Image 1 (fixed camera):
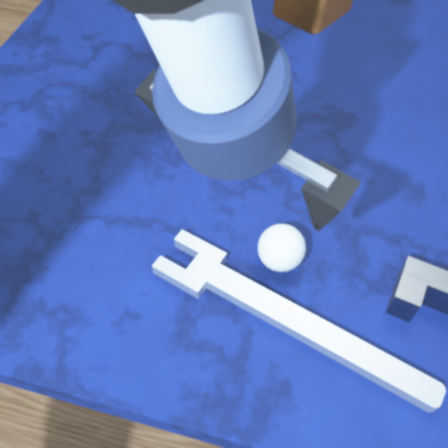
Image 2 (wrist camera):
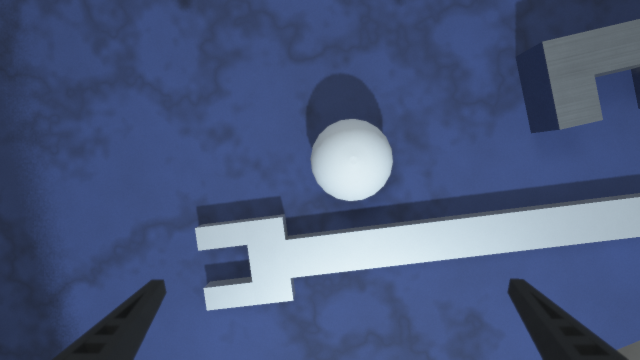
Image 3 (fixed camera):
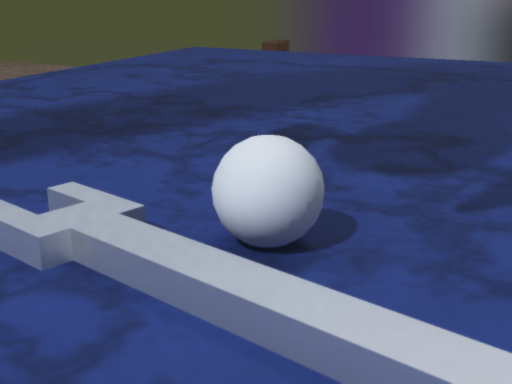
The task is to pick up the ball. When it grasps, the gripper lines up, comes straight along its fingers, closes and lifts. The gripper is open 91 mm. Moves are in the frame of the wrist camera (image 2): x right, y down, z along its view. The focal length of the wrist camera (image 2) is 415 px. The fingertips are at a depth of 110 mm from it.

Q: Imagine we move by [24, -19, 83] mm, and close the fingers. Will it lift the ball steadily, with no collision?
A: No.
